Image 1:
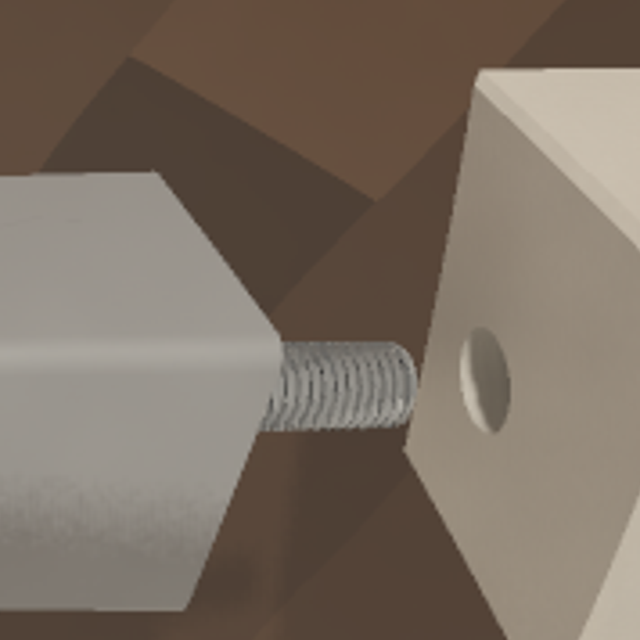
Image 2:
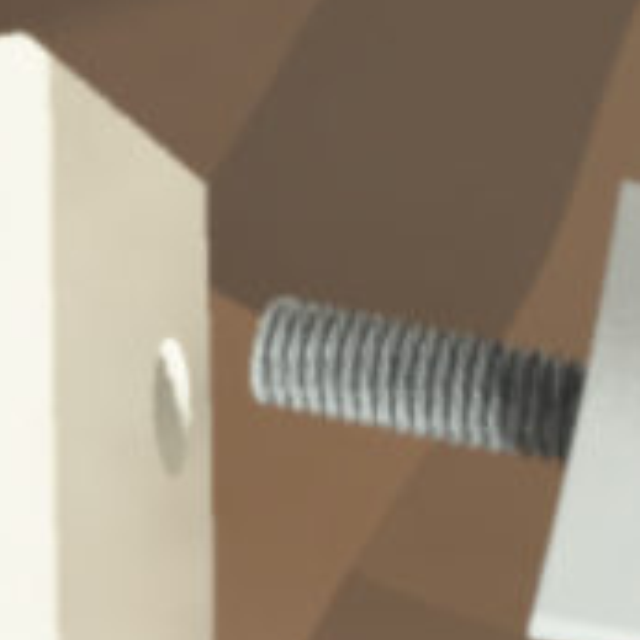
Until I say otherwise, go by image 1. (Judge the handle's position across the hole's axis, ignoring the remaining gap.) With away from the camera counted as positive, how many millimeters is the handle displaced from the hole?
7.3 mm
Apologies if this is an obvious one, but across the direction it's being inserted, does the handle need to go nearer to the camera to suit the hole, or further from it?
nearer
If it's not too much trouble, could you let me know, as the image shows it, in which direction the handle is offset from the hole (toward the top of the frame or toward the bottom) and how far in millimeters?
Toward the top of the frame, 0.7 mm
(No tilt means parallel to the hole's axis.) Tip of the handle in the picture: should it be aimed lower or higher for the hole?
higher
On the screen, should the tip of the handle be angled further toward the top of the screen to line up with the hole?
Yes
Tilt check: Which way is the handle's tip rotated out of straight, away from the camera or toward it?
The tip is rotated 14° away from the camera.
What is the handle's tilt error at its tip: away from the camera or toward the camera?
The tip is off by 14° away from the camera.
